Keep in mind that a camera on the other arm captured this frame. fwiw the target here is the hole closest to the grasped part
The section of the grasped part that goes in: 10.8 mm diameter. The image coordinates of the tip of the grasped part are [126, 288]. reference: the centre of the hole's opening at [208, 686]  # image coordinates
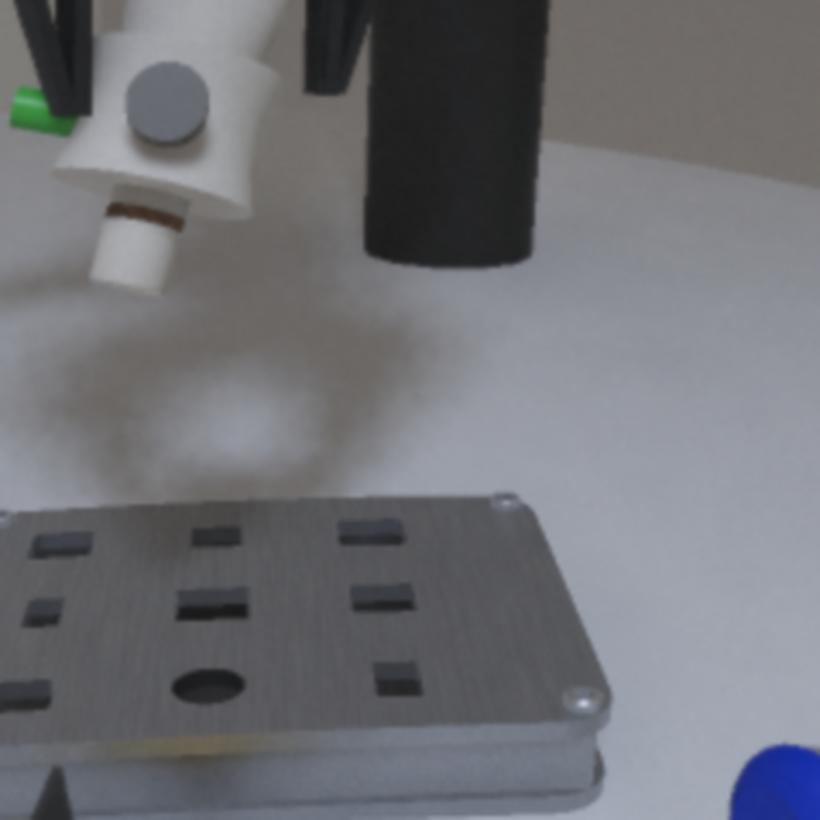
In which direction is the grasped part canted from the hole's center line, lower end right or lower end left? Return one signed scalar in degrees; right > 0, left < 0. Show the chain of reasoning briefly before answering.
Lower end at [126, 288]
30 mm back along its center line: [183, 80]
If it were straight, that would be at [122, 71]
The difference has a component of 60.4 px right
At about 7.56 px/mm, that's 60.4 / 7.56 = 8.0 mm
Its upper end leans asin(8.0 / 30) = 15° that way, so its lower end points left
=> -15
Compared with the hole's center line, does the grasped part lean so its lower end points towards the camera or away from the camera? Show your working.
If it were straight, the grasped part would be seen about 77° from end-on
It's seen about 95° from end-on
Its upper end leans 95 - 77 = 18° away from the camera, so its lower end points towards the camera
=> Towards
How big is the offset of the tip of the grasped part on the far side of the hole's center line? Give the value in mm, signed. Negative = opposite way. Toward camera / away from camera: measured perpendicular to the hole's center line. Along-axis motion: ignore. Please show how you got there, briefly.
Lower end at [126, 288], hole at [208, 686]
Gap along the axis ≈ 65.4 mm
Pushed straight in, it lands at [150, 705]
Its miss has a component of 14.2 px towards the camera
Scale that way ≈ 3.1 px/mm
Offset = 14.2 / 3.1 = 4.6 mm
=> -4.6
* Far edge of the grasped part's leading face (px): [124, 290]
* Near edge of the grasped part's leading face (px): [129, 285]
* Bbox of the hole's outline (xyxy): [171, 668, 245, 704]
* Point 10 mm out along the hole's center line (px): [205, 629]
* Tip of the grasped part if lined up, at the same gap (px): [193, 276]
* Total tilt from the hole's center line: 24°
